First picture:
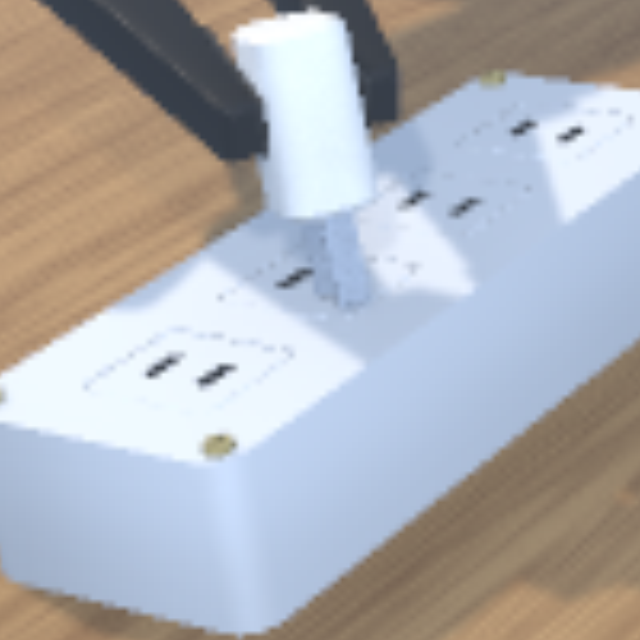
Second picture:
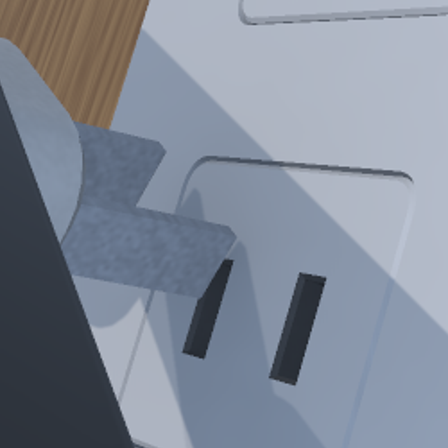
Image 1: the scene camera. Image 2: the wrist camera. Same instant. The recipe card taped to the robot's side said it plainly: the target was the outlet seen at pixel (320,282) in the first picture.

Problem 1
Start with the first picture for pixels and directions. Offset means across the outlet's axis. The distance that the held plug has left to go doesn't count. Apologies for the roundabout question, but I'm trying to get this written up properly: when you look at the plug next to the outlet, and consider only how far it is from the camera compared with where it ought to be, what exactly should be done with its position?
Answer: Move it farther from the camera

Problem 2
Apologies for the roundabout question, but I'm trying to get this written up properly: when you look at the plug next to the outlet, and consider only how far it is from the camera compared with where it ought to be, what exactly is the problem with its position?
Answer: It's too close to the camera

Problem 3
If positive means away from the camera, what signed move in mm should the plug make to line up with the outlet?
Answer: +13 mm

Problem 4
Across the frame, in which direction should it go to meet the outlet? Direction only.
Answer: left

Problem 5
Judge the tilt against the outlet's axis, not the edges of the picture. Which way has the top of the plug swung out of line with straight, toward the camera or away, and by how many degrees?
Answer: Away from the camera, 11°
